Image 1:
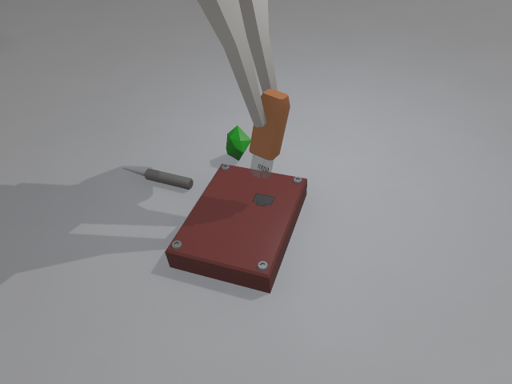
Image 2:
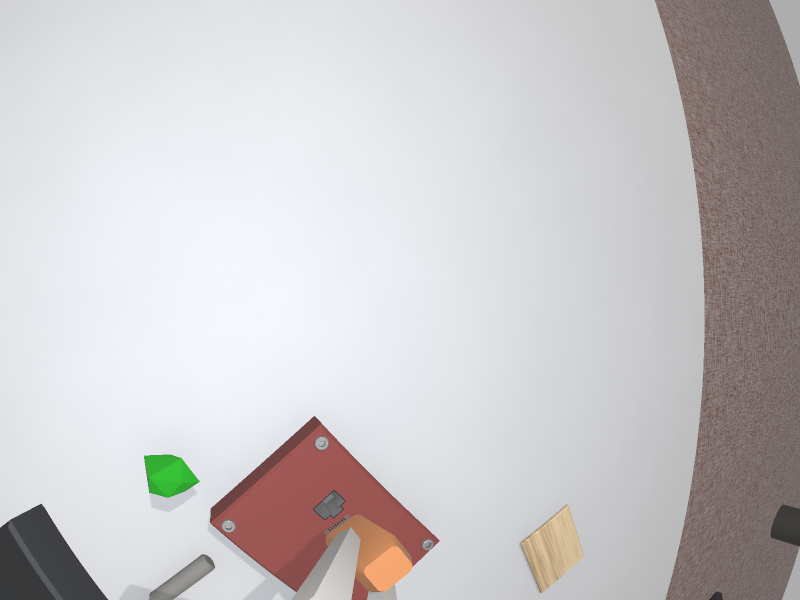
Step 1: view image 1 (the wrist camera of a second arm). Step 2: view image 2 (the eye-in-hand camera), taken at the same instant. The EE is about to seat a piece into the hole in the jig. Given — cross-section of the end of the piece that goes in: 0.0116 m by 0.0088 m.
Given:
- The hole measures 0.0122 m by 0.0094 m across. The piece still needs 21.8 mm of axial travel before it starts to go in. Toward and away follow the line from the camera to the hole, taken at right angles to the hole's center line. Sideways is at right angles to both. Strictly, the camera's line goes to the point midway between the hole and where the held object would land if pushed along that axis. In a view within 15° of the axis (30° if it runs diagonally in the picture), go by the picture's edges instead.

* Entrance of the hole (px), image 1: (263, 199)
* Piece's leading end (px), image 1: (260, 173)
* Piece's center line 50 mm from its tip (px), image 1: (275, 98)
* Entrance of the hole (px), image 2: (329, 505)
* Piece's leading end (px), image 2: (340, 529)
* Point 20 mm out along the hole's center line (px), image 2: (341, 525)
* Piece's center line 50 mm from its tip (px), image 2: (385, 566)
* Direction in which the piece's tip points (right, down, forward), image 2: [-0.37, 0.27, 0.89]
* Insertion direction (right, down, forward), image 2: [-0.38, 0.03, 0.93]
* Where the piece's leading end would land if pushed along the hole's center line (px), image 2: (327, 507)
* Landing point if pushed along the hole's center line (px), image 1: (261, 198)
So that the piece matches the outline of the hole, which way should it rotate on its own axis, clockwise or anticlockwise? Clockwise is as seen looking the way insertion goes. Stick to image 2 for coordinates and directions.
Anticlockwise
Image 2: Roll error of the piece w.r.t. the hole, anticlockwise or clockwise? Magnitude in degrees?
Clockwise, 9.7°
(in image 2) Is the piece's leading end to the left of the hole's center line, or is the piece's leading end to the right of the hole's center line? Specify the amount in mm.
Left, 1.2 mm
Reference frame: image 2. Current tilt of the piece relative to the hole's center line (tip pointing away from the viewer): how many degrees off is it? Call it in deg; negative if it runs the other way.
12.6
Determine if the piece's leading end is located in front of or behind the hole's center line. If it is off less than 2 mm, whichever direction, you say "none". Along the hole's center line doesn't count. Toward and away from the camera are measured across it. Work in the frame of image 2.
none
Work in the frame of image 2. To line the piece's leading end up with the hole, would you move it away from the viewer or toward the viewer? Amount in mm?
Toward, 0.3 mm
